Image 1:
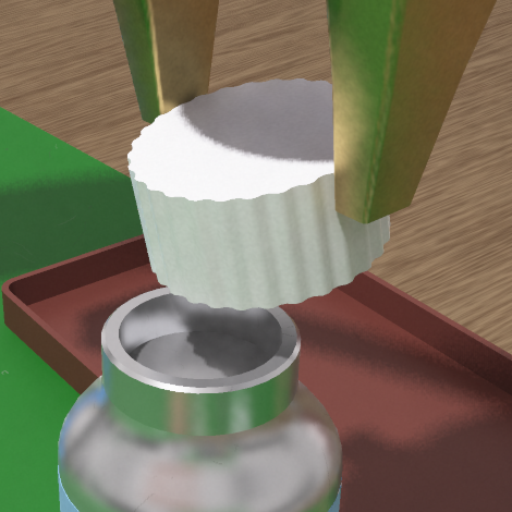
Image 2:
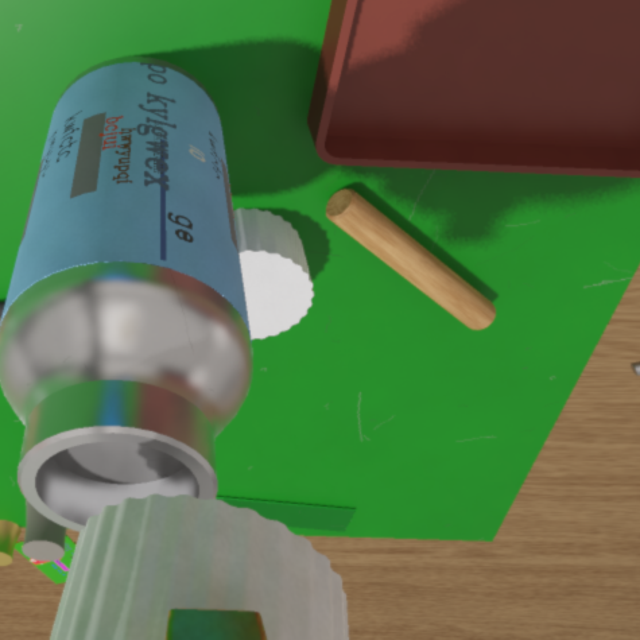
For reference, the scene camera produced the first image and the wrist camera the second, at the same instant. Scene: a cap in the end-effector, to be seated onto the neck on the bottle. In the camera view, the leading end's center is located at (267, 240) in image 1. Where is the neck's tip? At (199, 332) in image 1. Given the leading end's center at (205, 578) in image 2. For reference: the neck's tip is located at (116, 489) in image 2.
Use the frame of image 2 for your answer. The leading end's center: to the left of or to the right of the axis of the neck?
Right
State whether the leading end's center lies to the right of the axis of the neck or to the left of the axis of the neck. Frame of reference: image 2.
Right
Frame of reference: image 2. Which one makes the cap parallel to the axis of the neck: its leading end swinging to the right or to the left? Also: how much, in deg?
10° left
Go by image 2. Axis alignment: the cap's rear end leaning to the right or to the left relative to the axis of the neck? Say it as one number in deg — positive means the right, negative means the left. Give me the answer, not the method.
-10
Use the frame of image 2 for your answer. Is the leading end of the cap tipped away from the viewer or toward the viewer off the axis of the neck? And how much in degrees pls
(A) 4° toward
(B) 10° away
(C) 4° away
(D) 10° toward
C
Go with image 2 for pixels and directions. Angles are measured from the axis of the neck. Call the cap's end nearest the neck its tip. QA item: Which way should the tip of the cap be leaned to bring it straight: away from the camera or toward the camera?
The tip should be leaned 4° toward the camera.
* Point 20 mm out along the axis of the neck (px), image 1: (201, 234)
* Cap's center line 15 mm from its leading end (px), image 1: (255, 167)
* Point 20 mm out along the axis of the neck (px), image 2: (109, 618)
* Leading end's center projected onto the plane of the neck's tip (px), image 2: (201, 493)
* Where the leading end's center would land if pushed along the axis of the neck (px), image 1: (263, 306)
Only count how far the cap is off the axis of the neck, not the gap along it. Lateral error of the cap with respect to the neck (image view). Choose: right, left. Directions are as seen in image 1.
Right
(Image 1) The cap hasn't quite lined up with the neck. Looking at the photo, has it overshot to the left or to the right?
It has overshot to the right.
